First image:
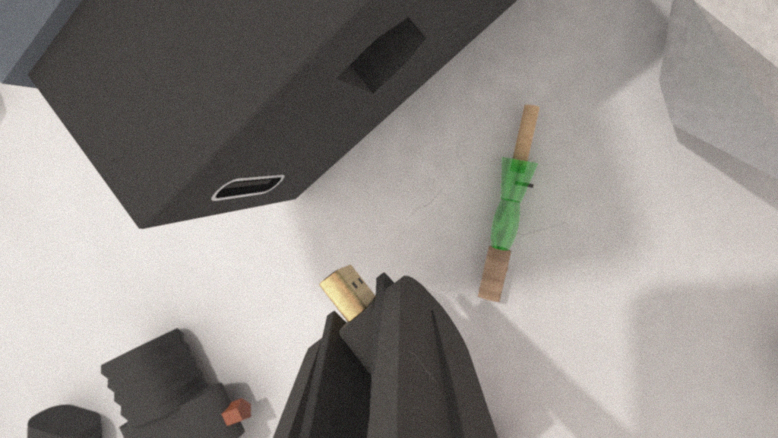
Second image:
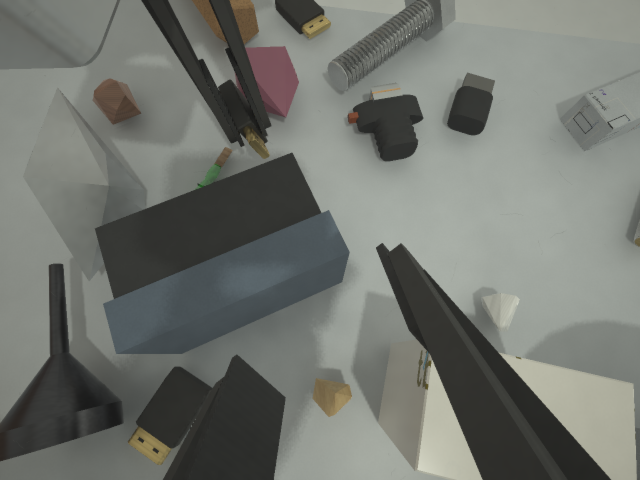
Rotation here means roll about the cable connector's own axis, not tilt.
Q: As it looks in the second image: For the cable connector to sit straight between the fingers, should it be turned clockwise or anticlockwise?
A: Clockwise

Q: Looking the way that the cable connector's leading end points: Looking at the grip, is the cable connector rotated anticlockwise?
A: No

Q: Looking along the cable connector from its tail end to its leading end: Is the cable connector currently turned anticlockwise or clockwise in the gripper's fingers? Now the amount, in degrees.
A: Clockwise, 10.7 degrees

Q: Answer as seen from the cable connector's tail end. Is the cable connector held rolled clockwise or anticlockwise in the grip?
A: Clockwise
